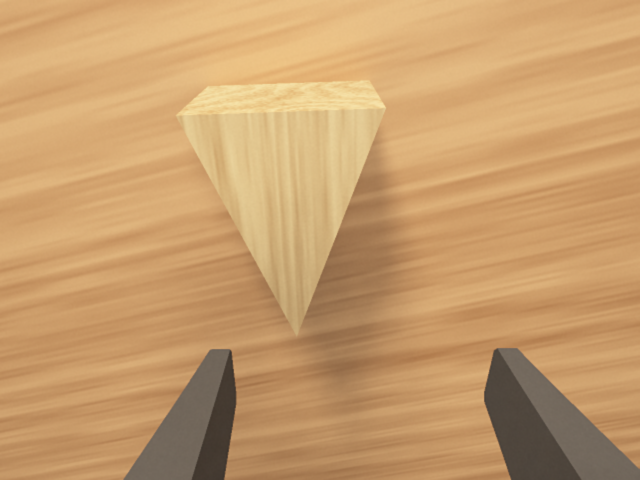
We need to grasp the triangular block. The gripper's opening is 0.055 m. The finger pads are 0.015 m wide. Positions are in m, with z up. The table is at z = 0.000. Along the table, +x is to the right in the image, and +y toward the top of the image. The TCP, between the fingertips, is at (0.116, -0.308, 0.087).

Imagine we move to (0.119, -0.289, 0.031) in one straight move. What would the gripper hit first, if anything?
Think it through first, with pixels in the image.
Path of the gripper's tip: (361, 372) to (357, 192)
Height above the table: 0.087 m to 0.031 m
After 0.049 m, a finger hits the triangular block at (253, 236).
Answer: The triangular block
